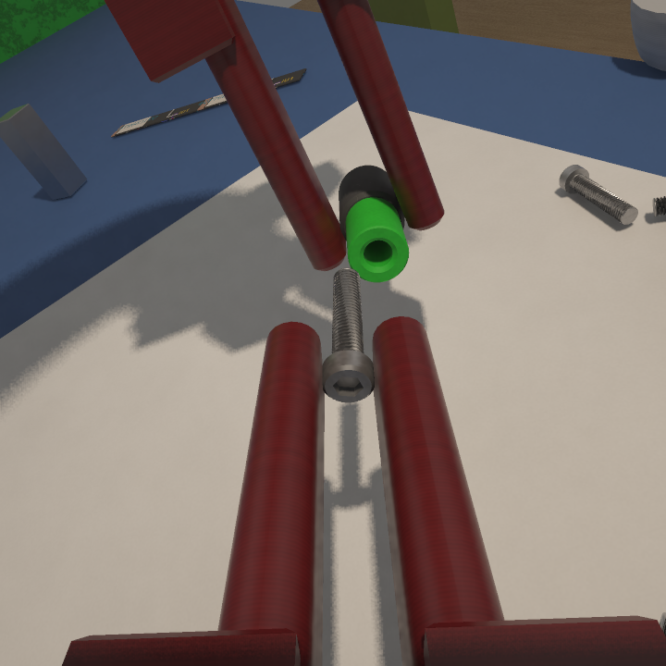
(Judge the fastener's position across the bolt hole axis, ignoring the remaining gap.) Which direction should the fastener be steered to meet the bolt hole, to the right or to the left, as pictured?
It should be steered to the right.
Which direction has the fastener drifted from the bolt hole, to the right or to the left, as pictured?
It has drifted to the left.
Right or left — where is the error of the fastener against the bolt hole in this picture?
Left
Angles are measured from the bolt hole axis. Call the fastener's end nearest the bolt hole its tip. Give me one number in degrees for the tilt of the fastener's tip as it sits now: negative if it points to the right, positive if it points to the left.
-2°
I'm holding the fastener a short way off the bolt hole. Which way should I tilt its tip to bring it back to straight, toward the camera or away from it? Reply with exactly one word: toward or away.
away
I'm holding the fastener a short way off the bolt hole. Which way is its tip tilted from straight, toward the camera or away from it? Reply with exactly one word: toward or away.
toward
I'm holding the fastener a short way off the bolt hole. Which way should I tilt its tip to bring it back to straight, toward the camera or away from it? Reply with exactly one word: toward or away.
away
